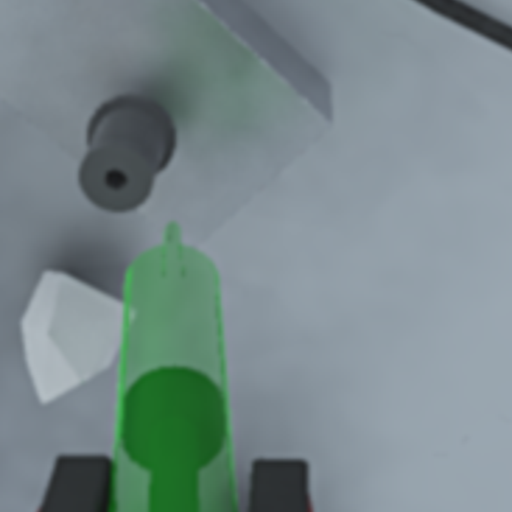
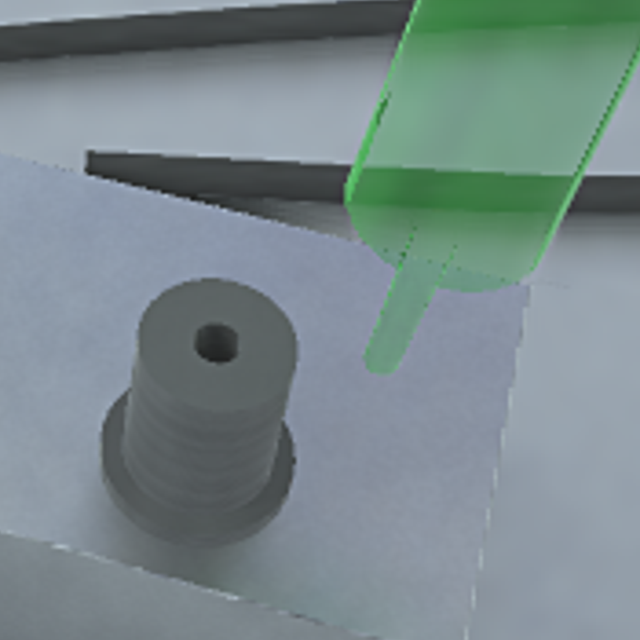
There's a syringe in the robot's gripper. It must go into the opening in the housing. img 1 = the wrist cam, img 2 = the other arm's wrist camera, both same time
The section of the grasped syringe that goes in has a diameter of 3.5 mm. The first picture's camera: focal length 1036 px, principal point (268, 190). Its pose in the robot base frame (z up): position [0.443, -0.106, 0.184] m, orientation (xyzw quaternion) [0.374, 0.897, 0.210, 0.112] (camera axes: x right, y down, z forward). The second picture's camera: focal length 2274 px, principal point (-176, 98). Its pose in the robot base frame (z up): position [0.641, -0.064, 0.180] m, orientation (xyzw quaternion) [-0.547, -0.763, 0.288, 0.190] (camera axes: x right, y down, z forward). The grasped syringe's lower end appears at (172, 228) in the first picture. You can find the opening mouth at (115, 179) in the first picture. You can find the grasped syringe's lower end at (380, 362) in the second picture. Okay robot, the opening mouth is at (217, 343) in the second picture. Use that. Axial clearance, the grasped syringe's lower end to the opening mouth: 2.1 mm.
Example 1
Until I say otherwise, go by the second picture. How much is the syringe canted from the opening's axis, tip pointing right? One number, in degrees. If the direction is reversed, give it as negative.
-5
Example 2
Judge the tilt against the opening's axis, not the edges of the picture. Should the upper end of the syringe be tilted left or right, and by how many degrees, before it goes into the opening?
Left, 5 degrees
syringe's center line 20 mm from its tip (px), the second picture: (449, 205)
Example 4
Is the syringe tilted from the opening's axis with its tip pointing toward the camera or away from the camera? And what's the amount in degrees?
5 degrees toward
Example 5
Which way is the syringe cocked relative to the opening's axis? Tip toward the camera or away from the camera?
toward
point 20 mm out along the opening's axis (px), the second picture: (244, 199)
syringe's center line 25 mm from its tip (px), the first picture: (172, 303)
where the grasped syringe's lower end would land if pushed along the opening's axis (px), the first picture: (173, 222)
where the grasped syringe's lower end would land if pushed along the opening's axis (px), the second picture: (376, 376)
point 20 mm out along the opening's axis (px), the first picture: (94, 234)
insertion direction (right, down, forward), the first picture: [0.04, -0.46, 0.89]
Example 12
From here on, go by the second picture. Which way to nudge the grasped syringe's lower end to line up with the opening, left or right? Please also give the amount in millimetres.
13.4 mm left
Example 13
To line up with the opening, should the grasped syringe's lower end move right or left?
left
